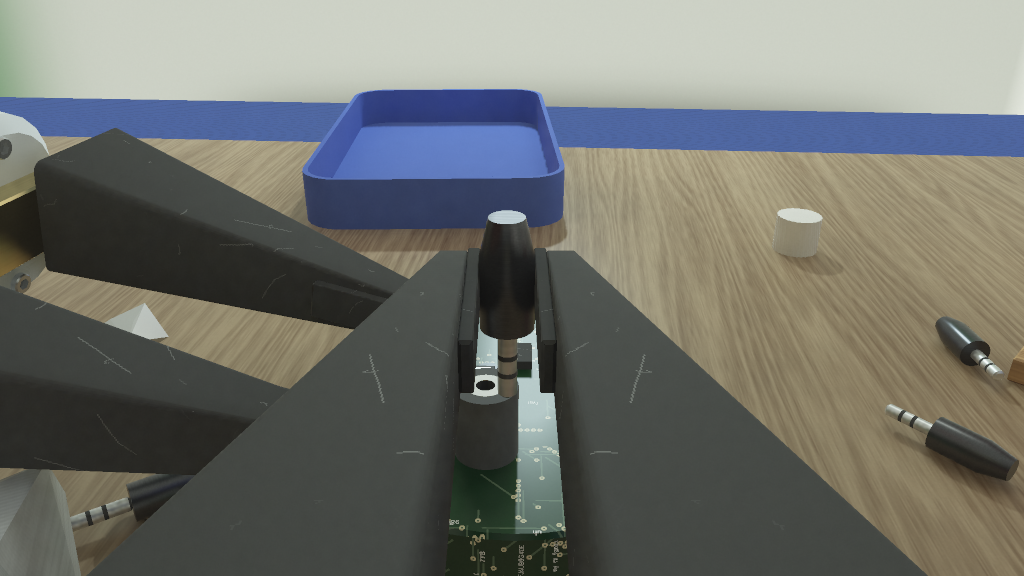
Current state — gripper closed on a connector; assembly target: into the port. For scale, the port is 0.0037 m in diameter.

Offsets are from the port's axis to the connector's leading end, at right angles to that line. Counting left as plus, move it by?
4.0 mm

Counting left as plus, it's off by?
-4.0 mm

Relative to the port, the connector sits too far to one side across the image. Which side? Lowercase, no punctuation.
right

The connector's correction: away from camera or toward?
Away from the camera.

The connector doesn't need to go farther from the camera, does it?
Yes, it does.

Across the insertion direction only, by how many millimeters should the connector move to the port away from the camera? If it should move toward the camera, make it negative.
+7.4 mm
